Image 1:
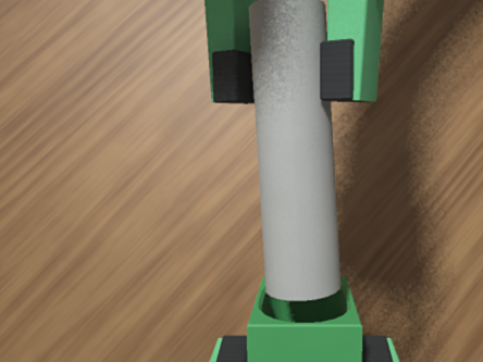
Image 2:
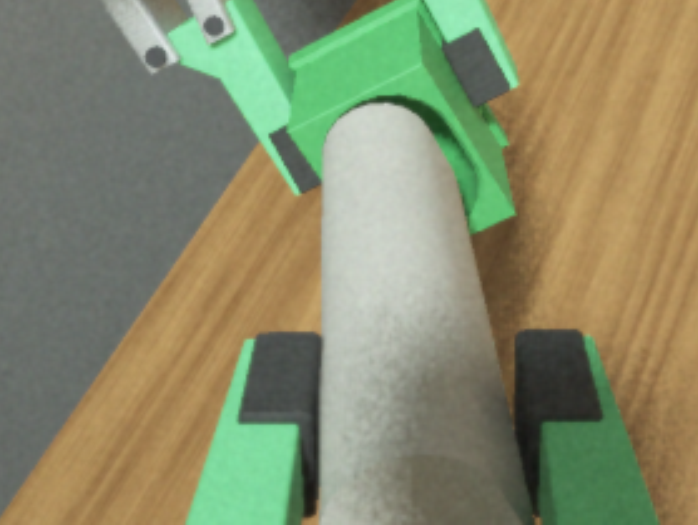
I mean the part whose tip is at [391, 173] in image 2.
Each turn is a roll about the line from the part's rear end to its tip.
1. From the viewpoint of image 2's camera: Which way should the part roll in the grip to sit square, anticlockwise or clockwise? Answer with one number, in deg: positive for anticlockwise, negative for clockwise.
-26

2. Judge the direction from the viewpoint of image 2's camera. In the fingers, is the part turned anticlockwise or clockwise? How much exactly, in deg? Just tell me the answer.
Anticlockwise, 26 degrees

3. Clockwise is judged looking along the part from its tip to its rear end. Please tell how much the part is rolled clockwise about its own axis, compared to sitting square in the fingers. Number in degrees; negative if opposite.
26

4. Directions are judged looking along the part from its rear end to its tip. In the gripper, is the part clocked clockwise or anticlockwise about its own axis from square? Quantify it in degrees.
Anticlockwise, 26 degrees
